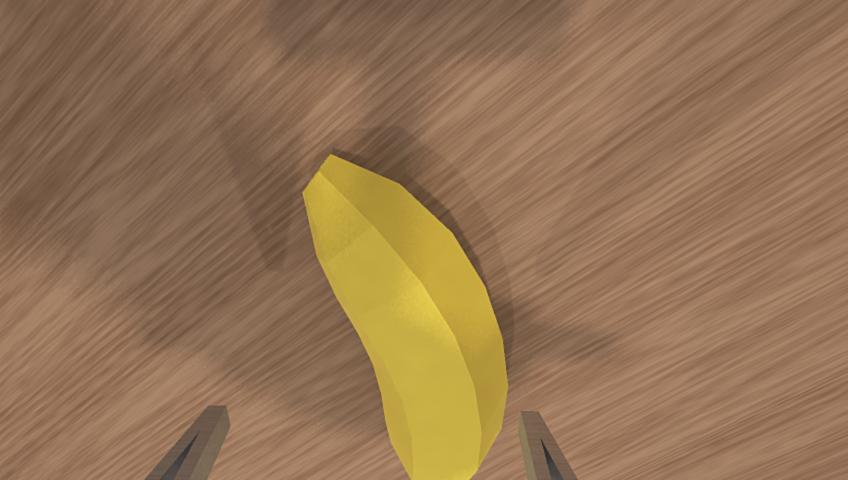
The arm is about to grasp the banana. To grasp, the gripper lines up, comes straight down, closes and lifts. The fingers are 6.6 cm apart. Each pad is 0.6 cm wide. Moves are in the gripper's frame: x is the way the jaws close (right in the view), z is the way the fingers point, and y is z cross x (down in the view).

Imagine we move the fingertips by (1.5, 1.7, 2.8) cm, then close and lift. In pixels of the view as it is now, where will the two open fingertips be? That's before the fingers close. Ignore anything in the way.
(322, 386) and (546, 390)

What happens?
It's held firmly, and lifts cleanly.

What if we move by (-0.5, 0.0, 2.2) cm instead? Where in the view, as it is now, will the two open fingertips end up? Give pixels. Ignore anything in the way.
(238, 351) and (484, 356)

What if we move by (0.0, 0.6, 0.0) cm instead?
(232, 433) and (516, 438)

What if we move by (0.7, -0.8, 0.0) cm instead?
(253, 389) and (553, 395)

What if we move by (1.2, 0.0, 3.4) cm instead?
(312, 326) and (539, 330)
